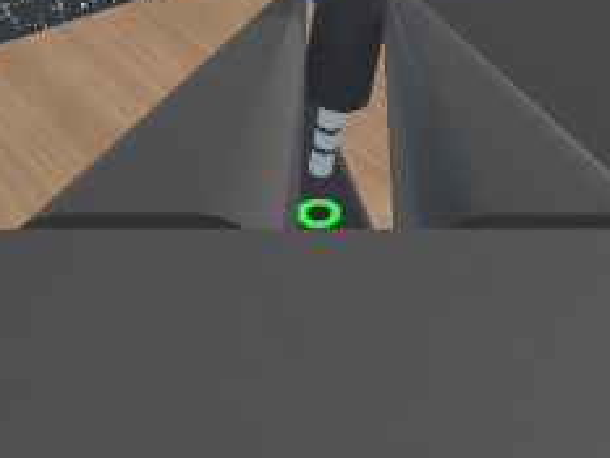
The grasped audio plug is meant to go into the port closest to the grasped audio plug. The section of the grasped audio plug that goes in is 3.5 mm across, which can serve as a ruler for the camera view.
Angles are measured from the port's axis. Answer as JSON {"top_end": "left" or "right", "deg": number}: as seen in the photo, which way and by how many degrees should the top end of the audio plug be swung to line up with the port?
{"top_end": "left", "deg": 10}
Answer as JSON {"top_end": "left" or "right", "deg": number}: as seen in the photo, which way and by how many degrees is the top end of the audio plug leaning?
{"top_end": "right", "deg": 10}
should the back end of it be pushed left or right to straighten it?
left
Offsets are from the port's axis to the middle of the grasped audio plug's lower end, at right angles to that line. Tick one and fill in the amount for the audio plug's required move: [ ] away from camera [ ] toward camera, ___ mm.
Toward camera, 1.3 mm
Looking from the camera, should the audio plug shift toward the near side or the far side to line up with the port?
Near side
